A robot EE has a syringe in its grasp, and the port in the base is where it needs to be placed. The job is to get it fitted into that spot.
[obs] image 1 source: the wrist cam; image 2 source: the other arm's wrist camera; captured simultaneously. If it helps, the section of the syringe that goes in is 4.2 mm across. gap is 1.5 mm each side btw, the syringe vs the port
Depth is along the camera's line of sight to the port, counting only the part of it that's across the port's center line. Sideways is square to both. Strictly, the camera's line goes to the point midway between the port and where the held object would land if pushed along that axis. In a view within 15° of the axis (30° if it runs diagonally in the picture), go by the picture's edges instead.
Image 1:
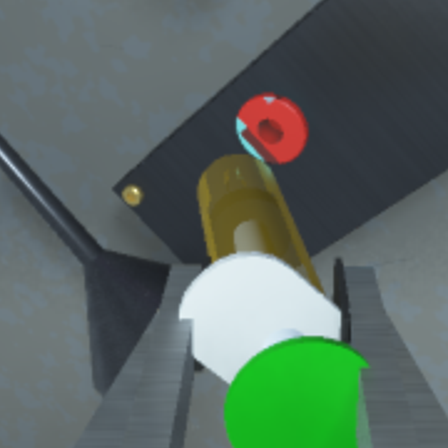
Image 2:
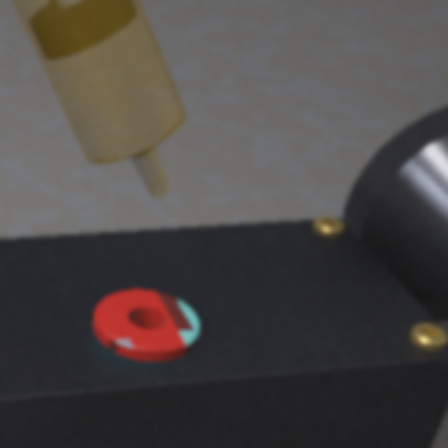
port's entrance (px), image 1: [270, 131]
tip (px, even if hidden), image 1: [231, 173]
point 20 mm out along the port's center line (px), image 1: [240, 167]
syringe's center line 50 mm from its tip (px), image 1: [262, 273]
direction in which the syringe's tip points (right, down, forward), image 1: [-0.18, -0.32, 0.93]
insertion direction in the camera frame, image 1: [0.33, -0.45, 0.83]
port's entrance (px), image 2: [147, 318]
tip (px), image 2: [161, 193]
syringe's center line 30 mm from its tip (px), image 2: [87, 27]
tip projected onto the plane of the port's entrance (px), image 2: [138, 322]
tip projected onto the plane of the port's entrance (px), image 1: [272, 124]
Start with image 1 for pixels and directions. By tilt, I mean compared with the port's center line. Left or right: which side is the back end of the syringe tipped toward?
Right
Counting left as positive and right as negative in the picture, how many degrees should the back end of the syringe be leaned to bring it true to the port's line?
17.6°
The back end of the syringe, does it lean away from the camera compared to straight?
No
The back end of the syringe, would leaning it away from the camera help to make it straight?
Yes
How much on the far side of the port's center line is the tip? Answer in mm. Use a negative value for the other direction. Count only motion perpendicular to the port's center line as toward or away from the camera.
-2.1
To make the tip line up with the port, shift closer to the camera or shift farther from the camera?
farther
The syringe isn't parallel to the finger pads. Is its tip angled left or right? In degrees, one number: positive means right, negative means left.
-9.0
